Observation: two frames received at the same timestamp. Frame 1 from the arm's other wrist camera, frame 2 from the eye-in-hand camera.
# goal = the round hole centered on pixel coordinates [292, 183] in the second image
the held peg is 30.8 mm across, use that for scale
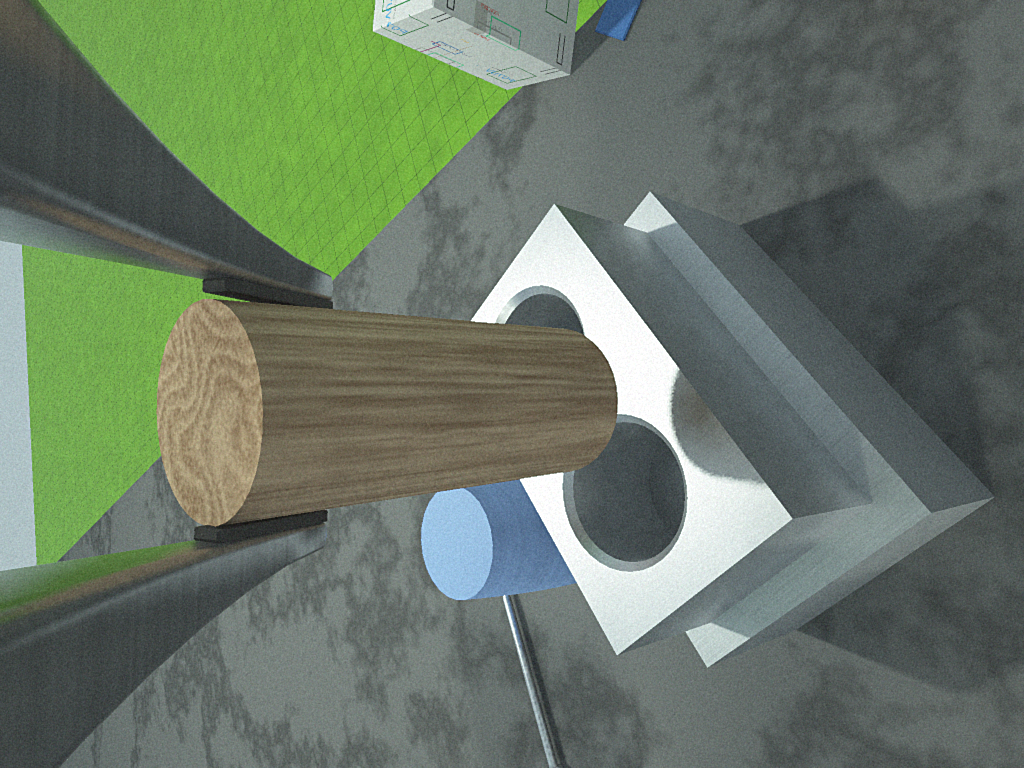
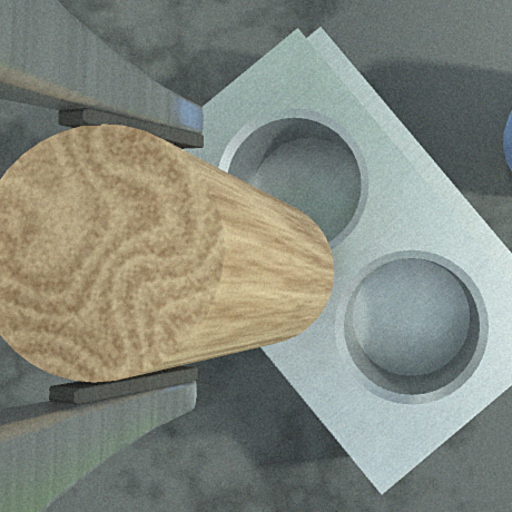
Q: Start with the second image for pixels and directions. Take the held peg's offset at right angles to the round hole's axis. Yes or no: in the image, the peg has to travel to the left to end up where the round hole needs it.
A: No
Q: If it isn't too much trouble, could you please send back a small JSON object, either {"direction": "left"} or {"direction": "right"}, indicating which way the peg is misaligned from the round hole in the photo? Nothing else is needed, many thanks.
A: {"direction": "left"}
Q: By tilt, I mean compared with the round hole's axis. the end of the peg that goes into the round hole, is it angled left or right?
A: right
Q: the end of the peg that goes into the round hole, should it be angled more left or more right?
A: left
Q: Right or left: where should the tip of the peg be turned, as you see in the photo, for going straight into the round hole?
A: left
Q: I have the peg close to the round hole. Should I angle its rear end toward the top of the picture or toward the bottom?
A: Bottom
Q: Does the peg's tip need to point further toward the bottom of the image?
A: No
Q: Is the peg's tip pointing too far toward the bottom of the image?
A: Yes
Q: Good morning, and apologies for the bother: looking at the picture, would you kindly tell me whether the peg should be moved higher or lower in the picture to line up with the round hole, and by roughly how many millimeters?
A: Higher, by 21.2 mm
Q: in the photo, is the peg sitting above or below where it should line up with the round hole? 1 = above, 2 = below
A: 2
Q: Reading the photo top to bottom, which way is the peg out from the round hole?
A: Toward the bottom
